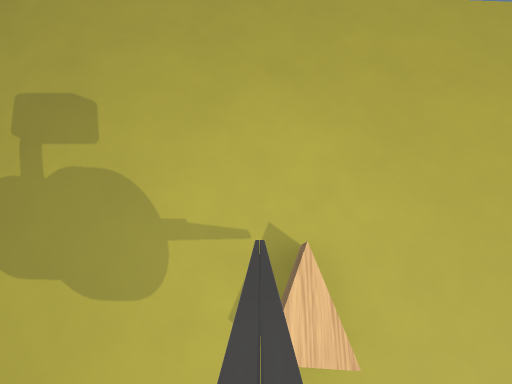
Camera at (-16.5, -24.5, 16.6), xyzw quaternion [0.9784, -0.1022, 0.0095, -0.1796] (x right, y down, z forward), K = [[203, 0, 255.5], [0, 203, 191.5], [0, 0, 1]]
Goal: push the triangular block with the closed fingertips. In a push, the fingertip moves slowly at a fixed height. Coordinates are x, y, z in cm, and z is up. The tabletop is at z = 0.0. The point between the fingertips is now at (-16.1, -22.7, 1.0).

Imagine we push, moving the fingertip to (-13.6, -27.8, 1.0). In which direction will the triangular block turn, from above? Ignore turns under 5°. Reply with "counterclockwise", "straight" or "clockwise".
clockwise

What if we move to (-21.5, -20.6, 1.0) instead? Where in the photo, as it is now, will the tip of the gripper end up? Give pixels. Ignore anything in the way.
(185, 229)
